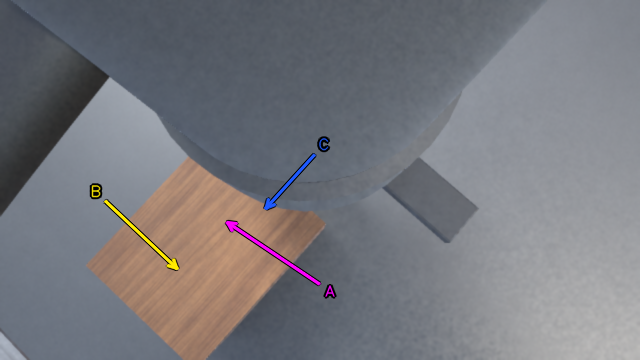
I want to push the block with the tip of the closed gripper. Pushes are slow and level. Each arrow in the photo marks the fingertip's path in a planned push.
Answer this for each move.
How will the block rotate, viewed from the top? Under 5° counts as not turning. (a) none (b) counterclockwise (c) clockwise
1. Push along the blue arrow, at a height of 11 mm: a
